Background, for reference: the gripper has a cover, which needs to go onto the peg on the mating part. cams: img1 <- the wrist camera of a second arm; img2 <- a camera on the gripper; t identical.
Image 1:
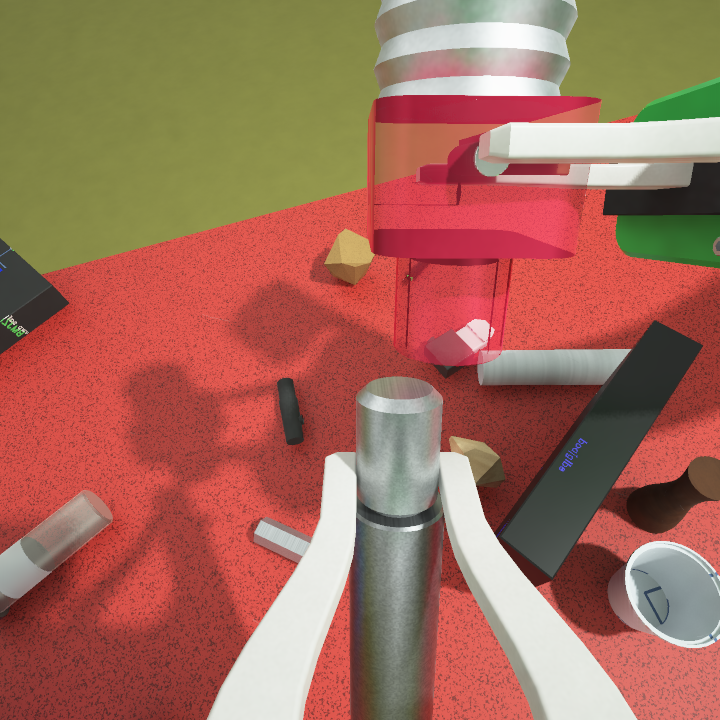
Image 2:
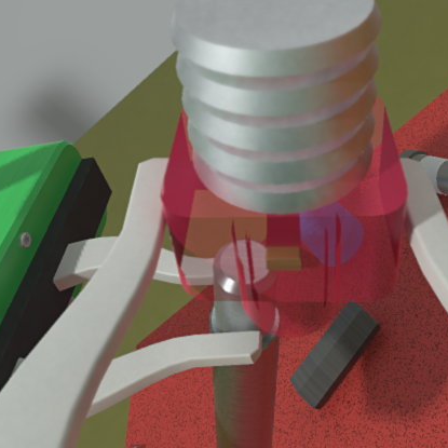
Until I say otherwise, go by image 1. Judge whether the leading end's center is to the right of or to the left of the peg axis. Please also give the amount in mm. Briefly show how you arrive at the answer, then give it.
Leading end at [446, 346], peg at [399, 387]
Gap along the axis ≈ 5.4 mm
Pushed straight on, it lands at [445, 369]
Its miss has a component of 44.9 px to the right
Scale that way ≈ 4.81 px/mm
Offset = 44.9 / 4.81 = 9.3 mm
Answer: right, 9.3 mm
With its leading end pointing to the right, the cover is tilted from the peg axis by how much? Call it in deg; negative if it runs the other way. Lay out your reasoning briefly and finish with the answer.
Leading end at [446, 346]
50 mm back along its center line: [467, 83]
If it were straight, that would be at [460, 88]
The difference has a component of 5.1 px to the right
At about 5.57 px/mm, that's 5.1 / 5.57 = 0.9 mm
Its back end leans asin(0.9 / 50) = 1° that way, so its leading end points to the left
Answer: -1
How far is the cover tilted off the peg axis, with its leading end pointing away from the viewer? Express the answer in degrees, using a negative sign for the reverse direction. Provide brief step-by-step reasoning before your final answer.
Leading end at [446, 346]
50 mm back along its center line: [467, 83]
If it were straight, that would be at [460, 88]
The difference has a component of 6.1 px toward the viewer
At about 1.48 px/mm, that's 6.1 / 1.48 = 4.1 mm
Its back end leans asin(4.1 / 50) = 5° that way, so its leading end points away from the viewer
Answer: 5
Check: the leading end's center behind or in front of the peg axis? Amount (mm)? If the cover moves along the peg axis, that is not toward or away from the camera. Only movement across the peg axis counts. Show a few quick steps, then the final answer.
Image 1: leading end at [446, 346], peg at [399, 387]
Image 2: leading end at [289, 289], peg at [245, 260]
Let g be the gap along the axis, d the offset away from image 1's camera, and s the offset to the right in image 1
s ≈ 9.3 mm
In image 1 it looks 9.2 mm out along the axis: 0.94 g + 0.34 d - 0.02 s = 9.2
In image 2 it looks 10.4 mm across the axis (right is positive): 0.98 d - 0.2 s = 10.4
Solving: g = 5.5 mm, d = 12.5 mm
Answer: behind, 12.5 mm
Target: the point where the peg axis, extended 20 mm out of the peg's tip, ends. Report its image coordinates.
[402, 286]
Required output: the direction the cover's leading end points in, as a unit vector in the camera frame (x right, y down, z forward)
[-0.01, 0.93, 0.37]
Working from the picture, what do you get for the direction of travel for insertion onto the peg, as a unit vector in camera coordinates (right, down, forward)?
[0.00, 0.96, 0.29]
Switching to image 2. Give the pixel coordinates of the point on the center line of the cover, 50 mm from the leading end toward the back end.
[280, 124]
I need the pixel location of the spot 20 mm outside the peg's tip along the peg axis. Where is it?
[246, 207]
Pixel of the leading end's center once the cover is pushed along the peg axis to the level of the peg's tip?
[288, 303]
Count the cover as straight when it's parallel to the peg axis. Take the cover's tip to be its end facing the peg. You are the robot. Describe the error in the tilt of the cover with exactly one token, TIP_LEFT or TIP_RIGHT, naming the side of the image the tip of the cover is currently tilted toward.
TIP_RIGHT
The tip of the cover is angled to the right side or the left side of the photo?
It is angled to the right side.
